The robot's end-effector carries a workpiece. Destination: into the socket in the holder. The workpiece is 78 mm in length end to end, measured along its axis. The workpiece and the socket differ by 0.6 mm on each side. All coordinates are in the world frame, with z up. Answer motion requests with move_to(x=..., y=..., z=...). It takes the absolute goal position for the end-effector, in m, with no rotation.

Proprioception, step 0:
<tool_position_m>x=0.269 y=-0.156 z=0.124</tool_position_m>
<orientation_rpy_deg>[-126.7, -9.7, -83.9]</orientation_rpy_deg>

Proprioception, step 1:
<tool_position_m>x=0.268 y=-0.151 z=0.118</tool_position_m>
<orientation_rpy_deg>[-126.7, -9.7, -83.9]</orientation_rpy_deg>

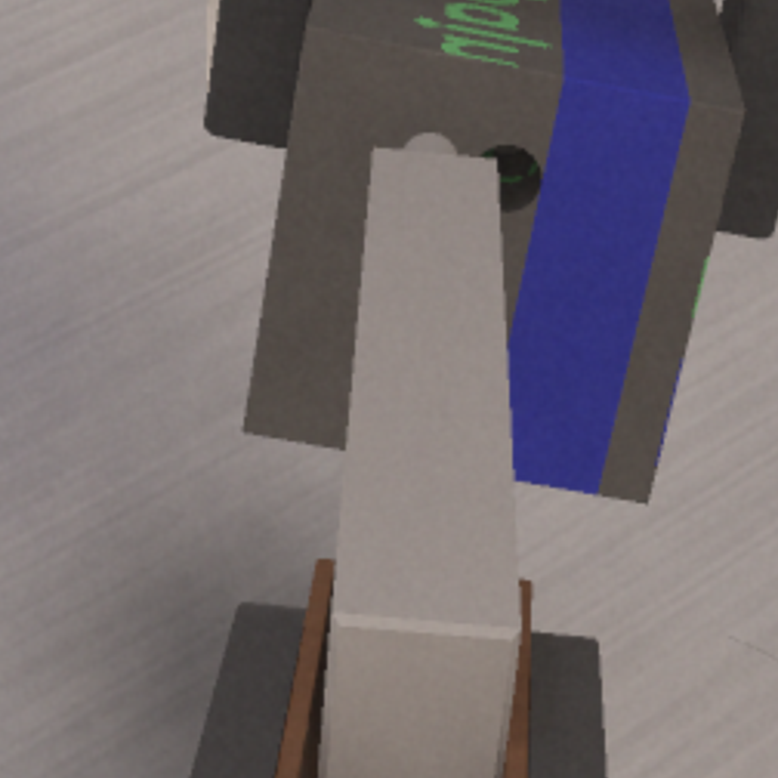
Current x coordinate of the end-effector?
0.268 m
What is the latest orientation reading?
[-126.7, -9.7, -83.9]
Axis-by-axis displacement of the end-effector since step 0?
x=-0.001 y=0.005 z=-0.006
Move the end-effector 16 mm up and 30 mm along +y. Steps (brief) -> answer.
Now at x=0.268 y=-0.151 z=0.118
Move by x=0.000 y=0.030 z=0.016
x: 0.268 + 0.000 = 0.268
y: -0.151 + 0.030 = -0.121
z: 0.118 + 0.016 = 0.134
Answer: move_to(x=0.268, y=-0.121, z=0.134)
